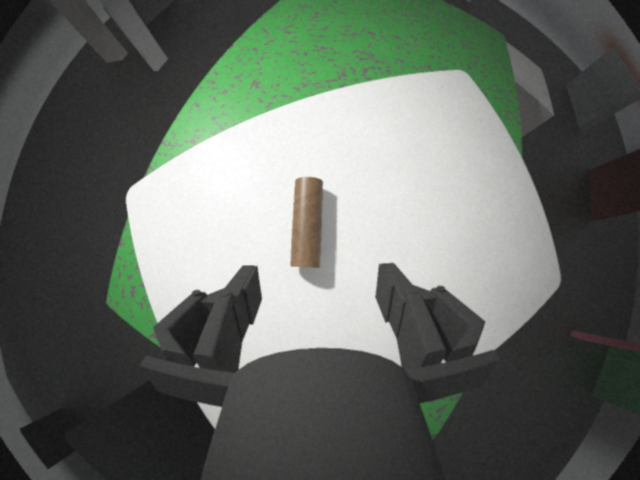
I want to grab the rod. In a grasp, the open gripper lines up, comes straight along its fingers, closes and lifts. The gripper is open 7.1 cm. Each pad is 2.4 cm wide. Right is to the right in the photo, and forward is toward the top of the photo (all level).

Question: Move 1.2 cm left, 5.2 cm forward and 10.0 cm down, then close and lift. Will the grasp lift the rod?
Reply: Yes.
